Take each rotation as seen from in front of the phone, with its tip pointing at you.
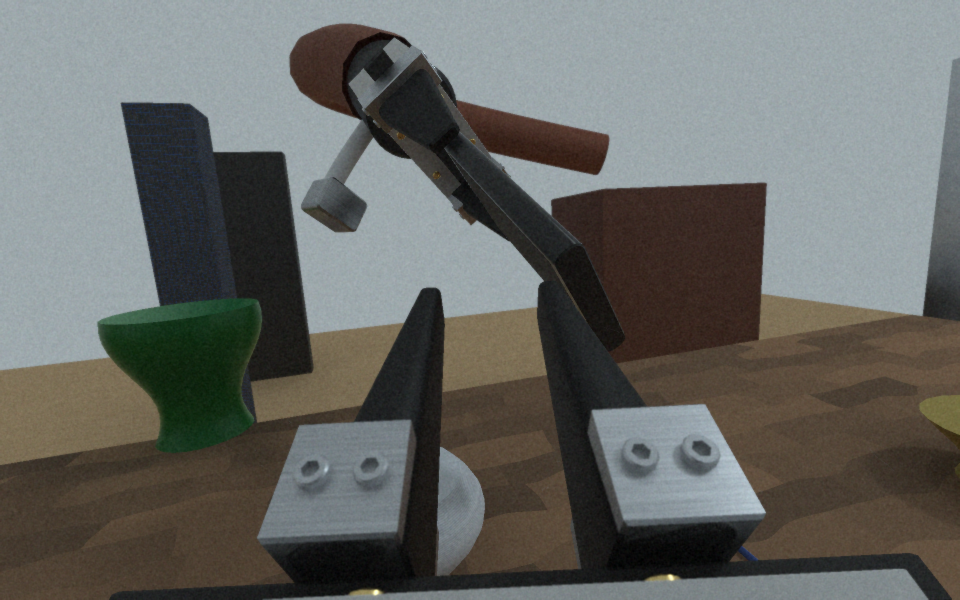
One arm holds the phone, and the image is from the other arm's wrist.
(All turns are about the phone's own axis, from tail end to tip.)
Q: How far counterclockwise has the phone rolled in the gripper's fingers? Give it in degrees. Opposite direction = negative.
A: -5
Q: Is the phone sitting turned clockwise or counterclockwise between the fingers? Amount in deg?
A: Clockwise, 5°
